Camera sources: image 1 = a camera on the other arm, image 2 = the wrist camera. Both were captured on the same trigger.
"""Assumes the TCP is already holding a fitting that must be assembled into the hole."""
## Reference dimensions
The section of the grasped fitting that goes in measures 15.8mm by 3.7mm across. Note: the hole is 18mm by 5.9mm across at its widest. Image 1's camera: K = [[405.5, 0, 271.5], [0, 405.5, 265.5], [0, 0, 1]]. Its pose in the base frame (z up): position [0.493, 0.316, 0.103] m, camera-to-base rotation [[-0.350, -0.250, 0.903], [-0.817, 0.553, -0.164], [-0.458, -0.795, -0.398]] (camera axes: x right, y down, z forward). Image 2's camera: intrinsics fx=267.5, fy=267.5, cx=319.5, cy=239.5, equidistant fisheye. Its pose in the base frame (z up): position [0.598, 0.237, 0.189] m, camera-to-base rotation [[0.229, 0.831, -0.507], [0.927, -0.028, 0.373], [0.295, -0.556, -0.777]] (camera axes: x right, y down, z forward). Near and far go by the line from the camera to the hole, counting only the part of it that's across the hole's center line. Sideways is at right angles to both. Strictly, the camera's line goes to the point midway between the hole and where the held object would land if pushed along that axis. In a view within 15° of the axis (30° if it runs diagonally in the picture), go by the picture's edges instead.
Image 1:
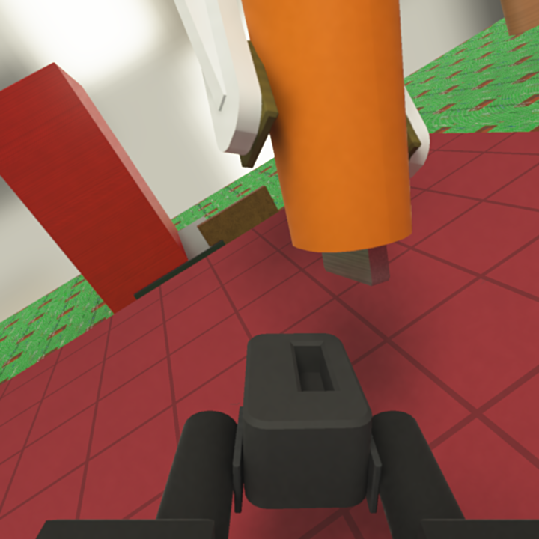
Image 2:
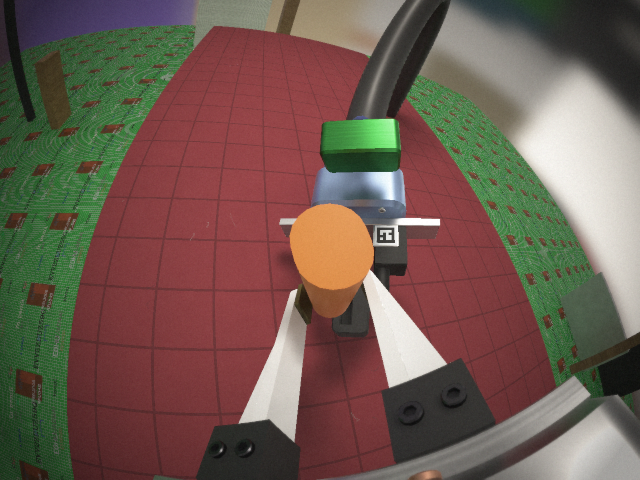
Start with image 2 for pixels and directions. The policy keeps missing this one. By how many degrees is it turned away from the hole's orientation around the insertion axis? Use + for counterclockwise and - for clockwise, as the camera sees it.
21°

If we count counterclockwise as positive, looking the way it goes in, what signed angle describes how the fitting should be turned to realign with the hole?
-21°

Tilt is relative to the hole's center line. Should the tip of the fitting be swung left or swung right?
It should be swung right.

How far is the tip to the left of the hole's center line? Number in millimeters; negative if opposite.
5.9

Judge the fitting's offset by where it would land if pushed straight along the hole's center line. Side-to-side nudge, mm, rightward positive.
5.9 mm

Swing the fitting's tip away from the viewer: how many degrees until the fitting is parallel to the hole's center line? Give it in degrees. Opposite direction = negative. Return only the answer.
-7

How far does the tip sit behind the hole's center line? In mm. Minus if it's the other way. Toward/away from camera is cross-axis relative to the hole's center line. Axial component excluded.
4.3

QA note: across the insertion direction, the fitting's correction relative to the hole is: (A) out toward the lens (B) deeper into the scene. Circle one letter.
A
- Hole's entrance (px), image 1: (312, 363)
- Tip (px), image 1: (354, 275)
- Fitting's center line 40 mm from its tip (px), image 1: (322, 38)
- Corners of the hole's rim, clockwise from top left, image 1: (293, 342), (320, 342), (335, 388), (301, 388)
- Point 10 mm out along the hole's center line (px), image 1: (313, 315)
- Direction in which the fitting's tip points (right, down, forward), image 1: [0.18, 0.95, 0.24]
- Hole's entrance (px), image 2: (346, 308)
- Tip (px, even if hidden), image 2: (329, 299)
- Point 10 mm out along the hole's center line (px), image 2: (344, 304)
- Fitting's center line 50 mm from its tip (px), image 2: (330, 266)
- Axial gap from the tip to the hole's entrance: 18.2 mm
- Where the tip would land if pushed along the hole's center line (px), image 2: (334, 307)
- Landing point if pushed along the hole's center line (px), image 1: (349, 364)
